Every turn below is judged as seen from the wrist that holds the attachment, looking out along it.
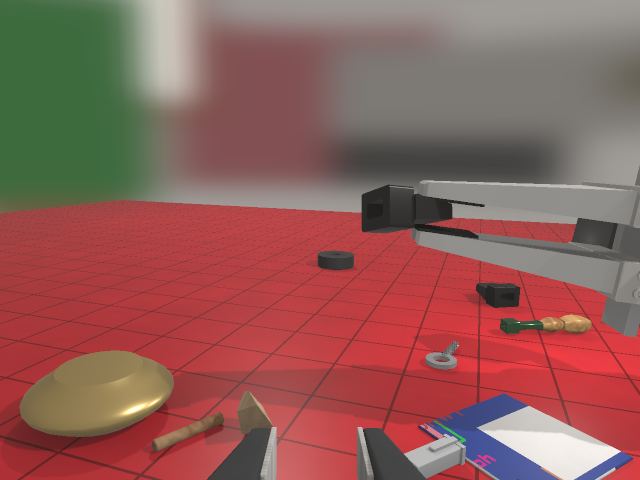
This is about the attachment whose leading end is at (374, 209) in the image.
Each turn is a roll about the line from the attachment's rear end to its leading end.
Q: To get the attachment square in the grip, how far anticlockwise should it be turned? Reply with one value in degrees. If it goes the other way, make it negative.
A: 17.2
